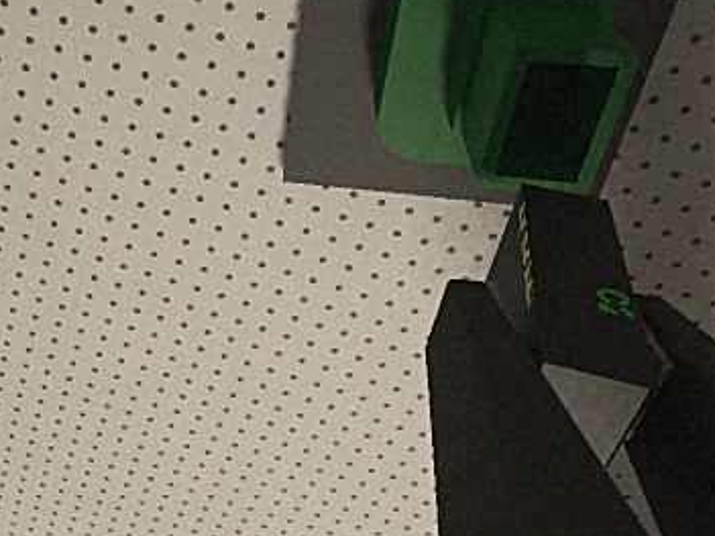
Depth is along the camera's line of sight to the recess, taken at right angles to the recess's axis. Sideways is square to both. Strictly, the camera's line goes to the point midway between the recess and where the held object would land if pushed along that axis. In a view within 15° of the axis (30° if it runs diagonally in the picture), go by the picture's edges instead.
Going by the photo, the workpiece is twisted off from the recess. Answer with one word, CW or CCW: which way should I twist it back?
CCW
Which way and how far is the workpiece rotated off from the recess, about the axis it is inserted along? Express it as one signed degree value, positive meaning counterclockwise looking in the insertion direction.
-2°
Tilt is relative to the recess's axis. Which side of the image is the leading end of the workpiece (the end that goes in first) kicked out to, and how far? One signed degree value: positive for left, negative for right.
-7°
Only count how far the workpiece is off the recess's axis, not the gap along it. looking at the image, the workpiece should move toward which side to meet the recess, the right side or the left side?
the right side
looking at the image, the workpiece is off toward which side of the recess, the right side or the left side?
the left side
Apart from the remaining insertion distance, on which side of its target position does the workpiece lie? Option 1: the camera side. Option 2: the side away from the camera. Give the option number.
2
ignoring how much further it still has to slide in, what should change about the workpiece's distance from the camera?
make it closer
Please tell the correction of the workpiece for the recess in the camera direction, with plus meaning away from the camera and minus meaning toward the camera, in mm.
-15 mm
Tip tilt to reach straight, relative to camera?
5° toward the camera.
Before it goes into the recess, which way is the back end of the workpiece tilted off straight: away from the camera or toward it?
The back end is tilted 5° toward the camera.
